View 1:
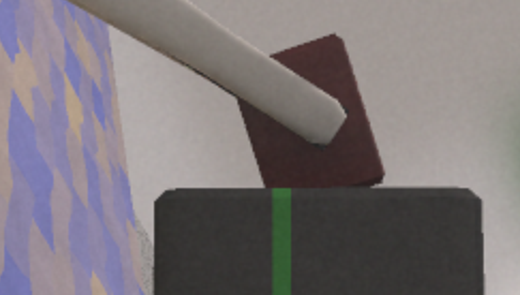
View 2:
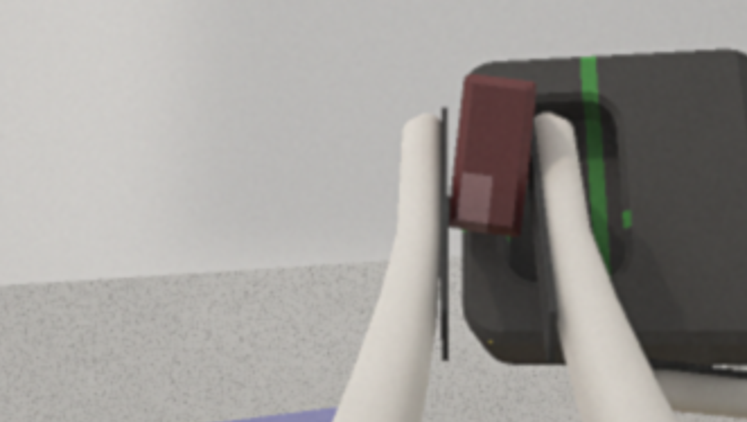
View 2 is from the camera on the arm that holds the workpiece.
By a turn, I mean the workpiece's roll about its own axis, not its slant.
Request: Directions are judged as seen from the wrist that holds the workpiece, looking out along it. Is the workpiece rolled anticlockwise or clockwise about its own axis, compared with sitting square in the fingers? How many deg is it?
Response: Clockwise, 7°
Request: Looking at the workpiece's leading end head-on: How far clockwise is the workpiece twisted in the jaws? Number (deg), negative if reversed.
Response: -7
